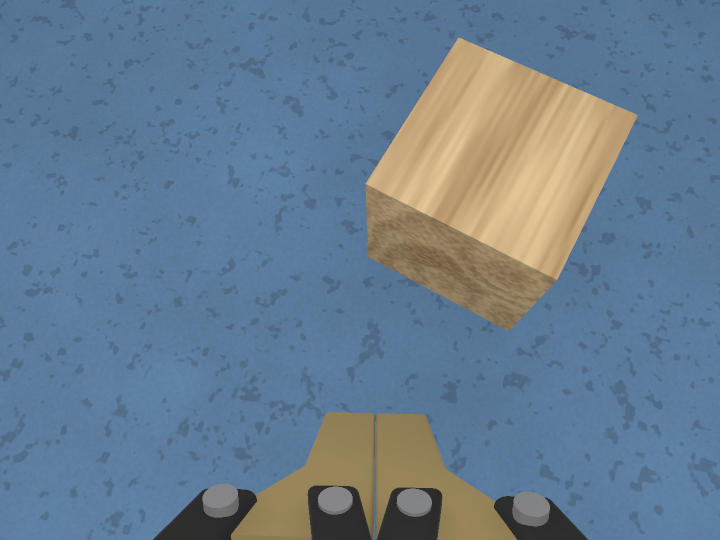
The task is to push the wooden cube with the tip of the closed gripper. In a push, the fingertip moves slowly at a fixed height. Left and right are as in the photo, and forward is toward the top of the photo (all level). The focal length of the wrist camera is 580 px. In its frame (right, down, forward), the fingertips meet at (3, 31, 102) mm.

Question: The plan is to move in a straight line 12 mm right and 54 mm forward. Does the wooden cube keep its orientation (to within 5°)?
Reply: No
